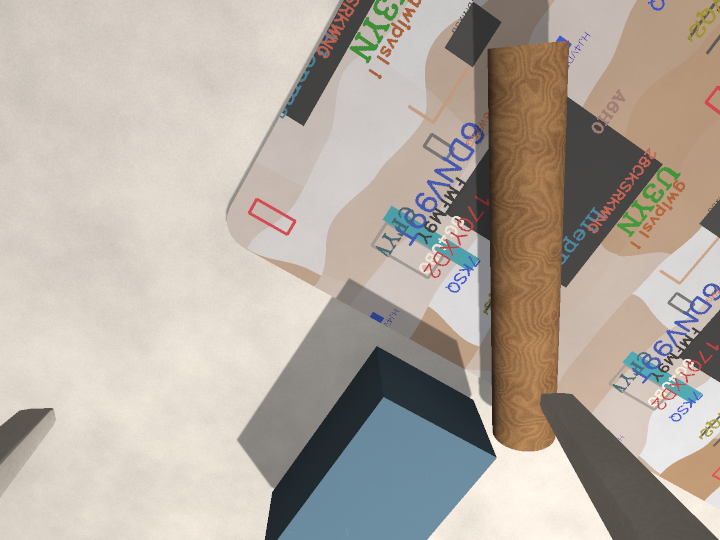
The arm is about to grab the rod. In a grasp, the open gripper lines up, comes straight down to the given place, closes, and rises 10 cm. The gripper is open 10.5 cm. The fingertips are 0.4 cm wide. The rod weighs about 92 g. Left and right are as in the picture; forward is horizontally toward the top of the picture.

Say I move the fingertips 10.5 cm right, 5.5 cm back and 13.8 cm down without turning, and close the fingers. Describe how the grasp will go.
It's held firmly, and lifts cleanly.

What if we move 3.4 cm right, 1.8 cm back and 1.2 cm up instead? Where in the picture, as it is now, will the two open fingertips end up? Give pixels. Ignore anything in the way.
(209, 517) and (708, 500)

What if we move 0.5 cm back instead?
(59, 433) and (538, 418)

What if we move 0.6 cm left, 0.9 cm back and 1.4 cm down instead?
(63, 414) and (492, 401)

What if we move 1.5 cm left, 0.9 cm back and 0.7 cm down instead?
(9, 432) and (461, 418)

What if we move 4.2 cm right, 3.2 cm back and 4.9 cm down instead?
(280, 405) and (605, 395)

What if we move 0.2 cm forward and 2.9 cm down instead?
(106, 343) and (504, 332)
